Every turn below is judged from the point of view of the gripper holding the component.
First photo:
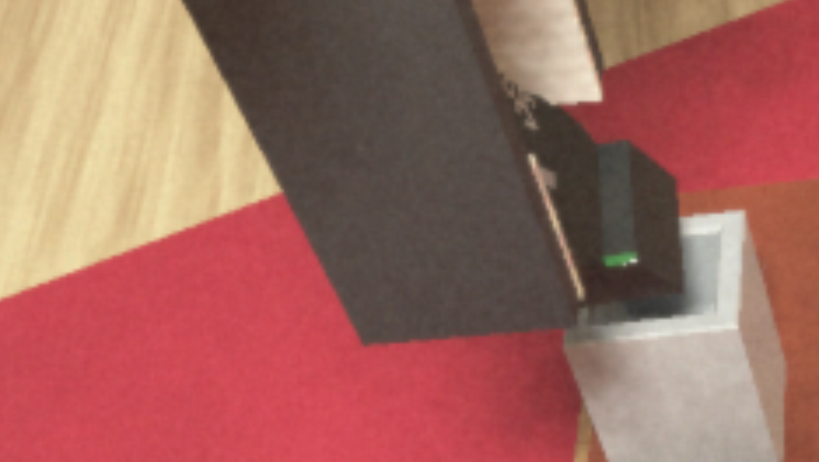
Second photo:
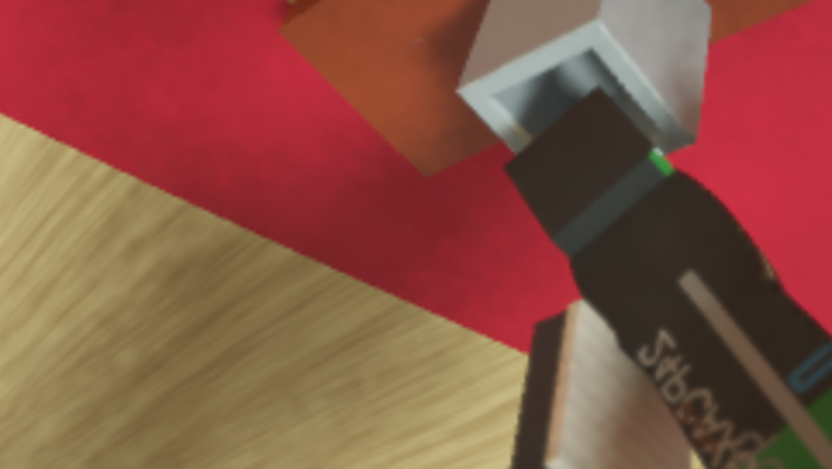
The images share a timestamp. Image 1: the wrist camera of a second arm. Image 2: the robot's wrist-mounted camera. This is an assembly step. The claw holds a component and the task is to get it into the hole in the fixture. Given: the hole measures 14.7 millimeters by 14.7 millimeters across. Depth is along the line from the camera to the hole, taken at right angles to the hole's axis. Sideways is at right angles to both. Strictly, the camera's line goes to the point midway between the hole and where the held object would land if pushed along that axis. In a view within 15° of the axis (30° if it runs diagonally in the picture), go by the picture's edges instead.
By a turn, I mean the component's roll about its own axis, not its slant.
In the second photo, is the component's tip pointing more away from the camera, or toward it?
Away
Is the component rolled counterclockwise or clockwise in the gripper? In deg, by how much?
4 degrees clockwise
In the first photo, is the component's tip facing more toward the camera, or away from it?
Away
